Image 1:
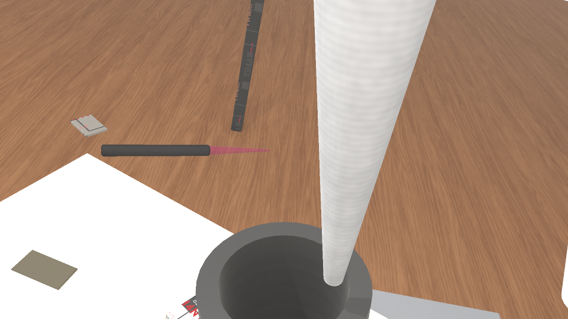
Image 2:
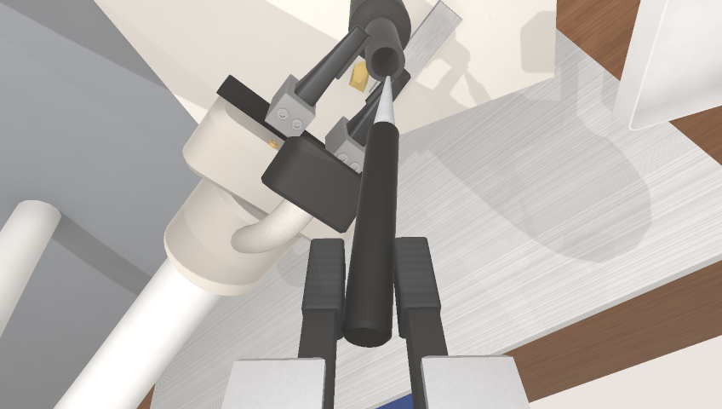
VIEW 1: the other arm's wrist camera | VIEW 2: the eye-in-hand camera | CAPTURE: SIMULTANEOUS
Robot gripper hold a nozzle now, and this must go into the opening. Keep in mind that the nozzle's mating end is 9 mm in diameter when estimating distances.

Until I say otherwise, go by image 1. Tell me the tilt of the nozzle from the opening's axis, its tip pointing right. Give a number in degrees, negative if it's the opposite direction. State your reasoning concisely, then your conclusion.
Tip at [333, 277]
20 mm back along its center line: [358, 98]
If it were straight, that would be at [351, 73]
The difference has a component of 5.5 px right
At about 15.74 px/mm, that's 5.5 / 15.74 = 0.3 mm
Its rear end leans asin(0.3 / 20) = 1° that way, so its tip points left
So: -1
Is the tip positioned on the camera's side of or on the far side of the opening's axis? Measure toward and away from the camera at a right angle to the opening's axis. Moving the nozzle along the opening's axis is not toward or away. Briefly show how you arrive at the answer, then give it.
Image 1: tip at [333, 277], opening at [283, 281]
Image 2: tip at [388, 77], opening at [385, 62]
Let g be the gap along the axis, d the offset away from image 1's camera, and s the offset to the right in image 1
s ≈ 4.7 mm
In image 1 it looks 0.3 mm out along the axis: 0.65 g + 0.76 d - 0.05 s = 0.3
In image 2 it looks 6.5 mm out along the axis: 0.31 g - 0.5 d + 0.81 s = 6.5
Solving: g = 4.1 mm, d = -2.8 mm
So: camera's side
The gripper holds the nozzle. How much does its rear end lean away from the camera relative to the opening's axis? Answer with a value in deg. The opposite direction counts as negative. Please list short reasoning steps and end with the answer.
If it were straight, the nozzle would be seen about 41° from end-on
It's seen about 33° from end-on
Its rear end leans 41 - 33 = 8° towards the camera, so its tip points away from the camera
So: -8
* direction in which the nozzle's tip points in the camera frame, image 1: [-0.01, 0.72, 0.69]
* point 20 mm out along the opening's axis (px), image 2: [388, 78]
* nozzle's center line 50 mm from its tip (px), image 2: [382, 144]
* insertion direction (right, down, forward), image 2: [-0.01, -0.62, 0.79]
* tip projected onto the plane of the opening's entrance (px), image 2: [387, 74]
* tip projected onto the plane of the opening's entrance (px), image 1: [330, 306]
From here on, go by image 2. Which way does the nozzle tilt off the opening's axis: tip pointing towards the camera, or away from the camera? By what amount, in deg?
towards, 6°
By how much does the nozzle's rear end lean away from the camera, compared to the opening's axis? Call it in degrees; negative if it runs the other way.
6
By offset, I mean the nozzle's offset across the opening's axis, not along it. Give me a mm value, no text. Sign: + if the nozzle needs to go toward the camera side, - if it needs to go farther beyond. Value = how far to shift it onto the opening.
5.4
